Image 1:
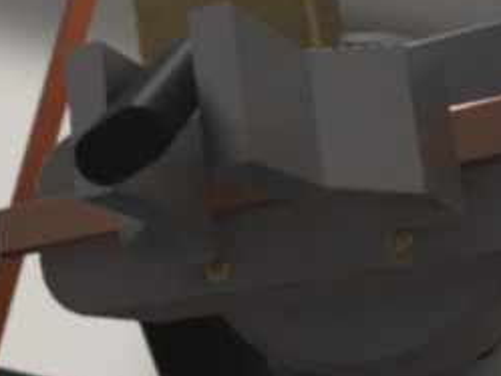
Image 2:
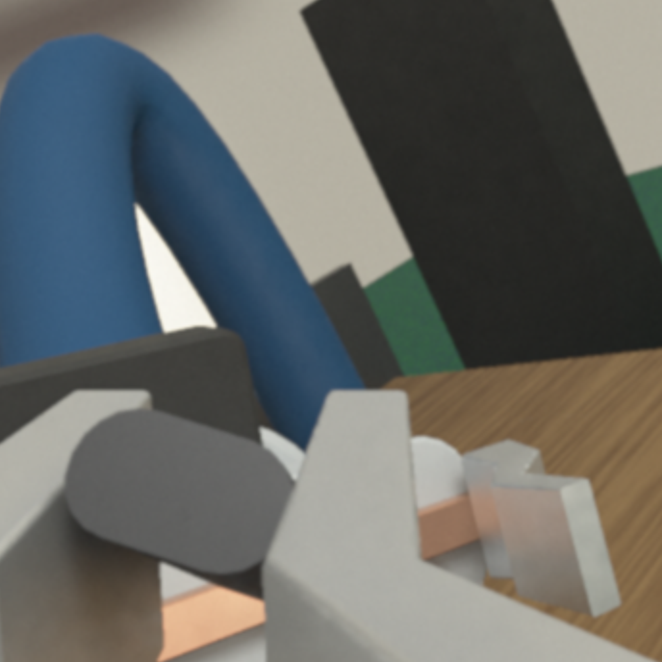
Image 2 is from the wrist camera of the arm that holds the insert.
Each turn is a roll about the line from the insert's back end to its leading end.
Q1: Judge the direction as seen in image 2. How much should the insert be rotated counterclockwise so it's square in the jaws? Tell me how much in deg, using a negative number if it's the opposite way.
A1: 17

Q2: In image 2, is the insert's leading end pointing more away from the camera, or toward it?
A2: away

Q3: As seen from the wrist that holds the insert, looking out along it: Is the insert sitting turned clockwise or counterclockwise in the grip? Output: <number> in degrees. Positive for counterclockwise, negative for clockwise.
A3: -17

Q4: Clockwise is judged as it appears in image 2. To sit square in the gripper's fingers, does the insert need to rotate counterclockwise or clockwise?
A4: counterclockwise
